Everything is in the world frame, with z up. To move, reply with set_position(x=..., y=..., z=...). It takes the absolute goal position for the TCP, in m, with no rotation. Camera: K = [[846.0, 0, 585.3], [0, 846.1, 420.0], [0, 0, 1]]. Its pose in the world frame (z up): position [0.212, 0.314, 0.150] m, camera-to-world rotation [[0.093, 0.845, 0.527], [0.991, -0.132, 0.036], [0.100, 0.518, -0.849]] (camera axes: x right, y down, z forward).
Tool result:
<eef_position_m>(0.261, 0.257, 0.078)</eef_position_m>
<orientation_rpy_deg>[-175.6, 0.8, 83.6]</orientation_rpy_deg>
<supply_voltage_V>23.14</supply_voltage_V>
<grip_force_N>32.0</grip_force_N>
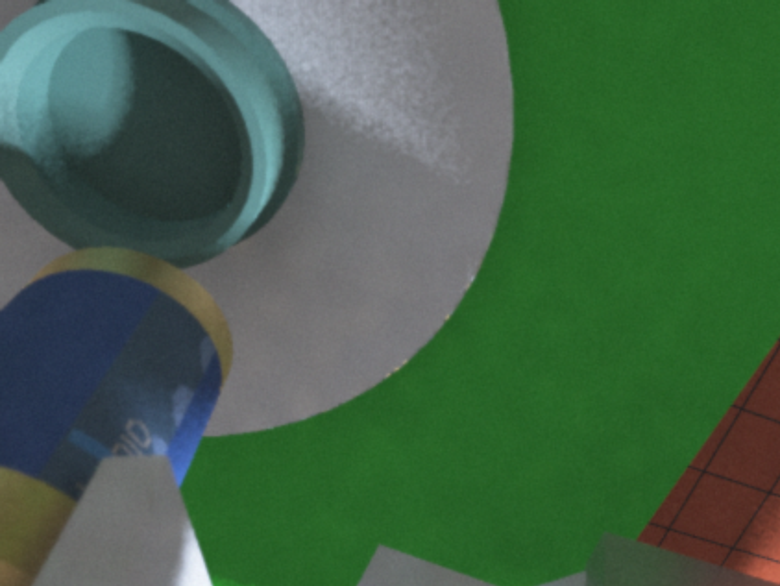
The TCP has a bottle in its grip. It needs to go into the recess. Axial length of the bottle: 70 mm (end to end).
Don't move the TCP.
set_position(x=0.261, y=0.257, z=0.078)
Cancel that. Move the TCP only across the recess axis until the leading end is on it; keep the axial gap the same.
set_position(x=0.238, y=0.262, z=0.078)
